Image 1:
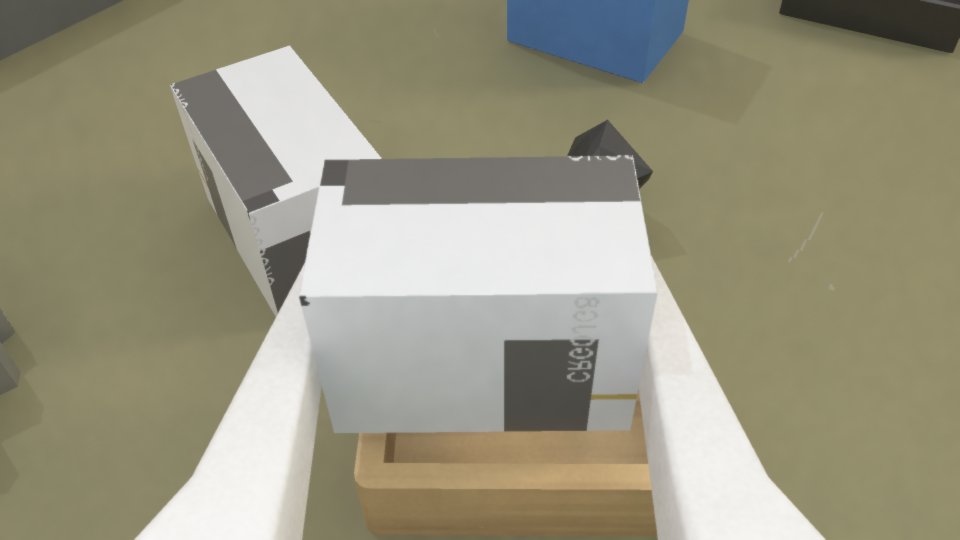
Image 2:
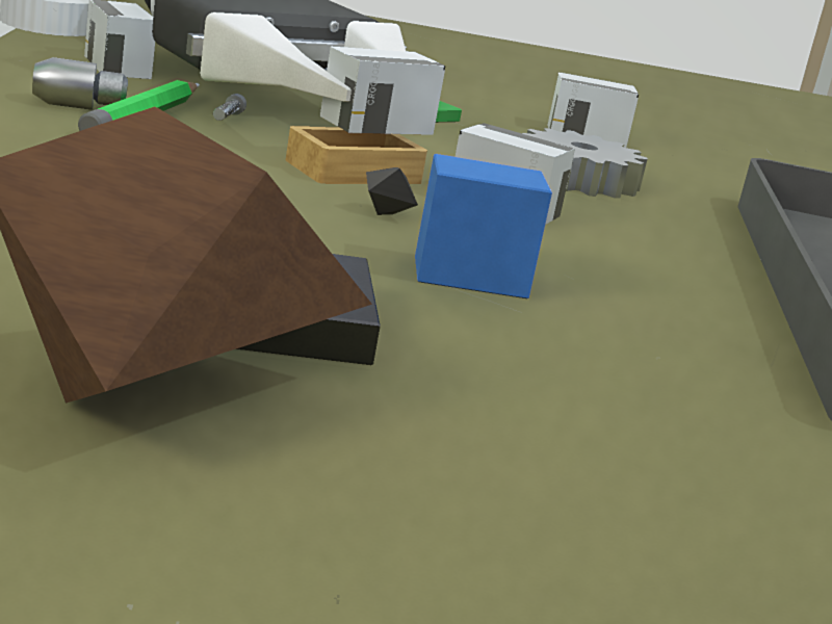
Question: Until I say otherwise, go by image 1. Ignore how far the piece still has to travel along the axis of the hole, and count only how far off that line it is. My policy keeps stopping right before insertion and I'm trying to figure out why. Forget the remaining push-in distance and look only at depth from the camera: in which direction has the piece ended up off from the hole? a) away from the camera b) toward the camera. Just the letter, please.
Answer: a
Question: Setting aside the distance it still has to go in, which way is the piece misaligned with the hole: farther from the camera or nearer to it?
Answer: Farther
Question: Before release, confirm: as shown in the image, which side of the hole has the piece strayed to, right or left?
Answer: Left
